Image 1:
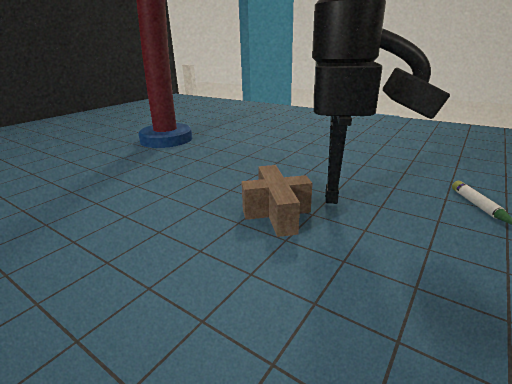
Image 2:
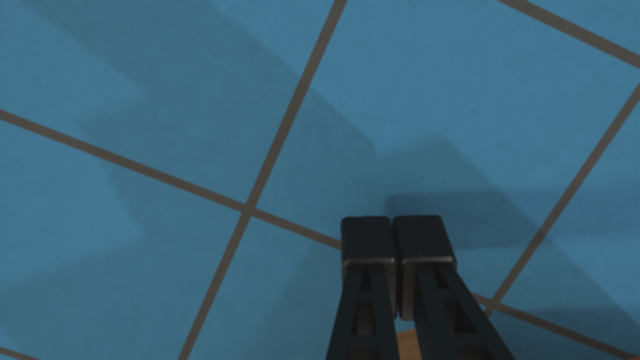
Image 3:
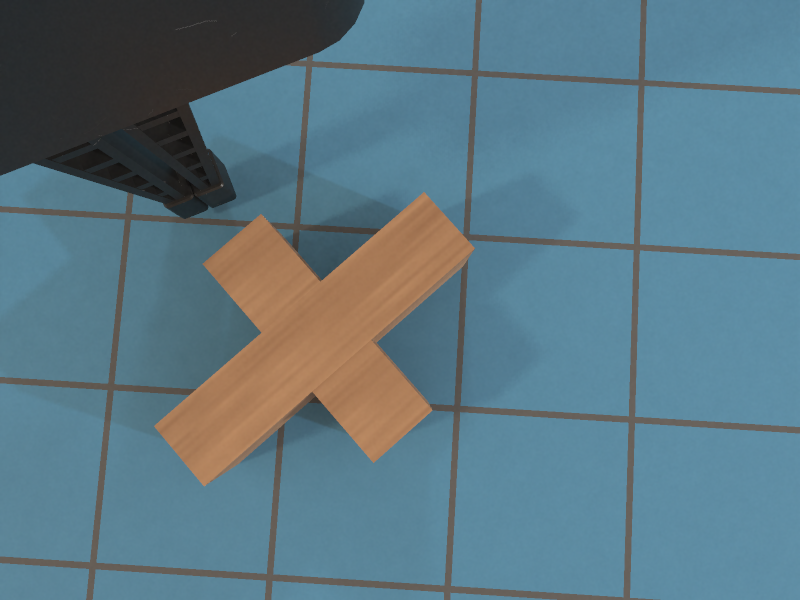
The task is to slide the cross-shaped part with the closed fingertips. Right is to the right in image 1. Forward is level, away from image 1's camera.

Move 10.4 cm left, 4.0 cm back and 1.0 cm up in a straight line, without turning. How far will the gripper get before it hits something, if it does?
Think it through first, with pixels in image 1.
Path of the gripper's tip: [331, 199] to [227, 213]
Height above the table: 0.7 cm to 1.7 cm
After 1.8 cm, a finger hits the cross-shaped part at [310, 204].
Answer: About 1.8 cm
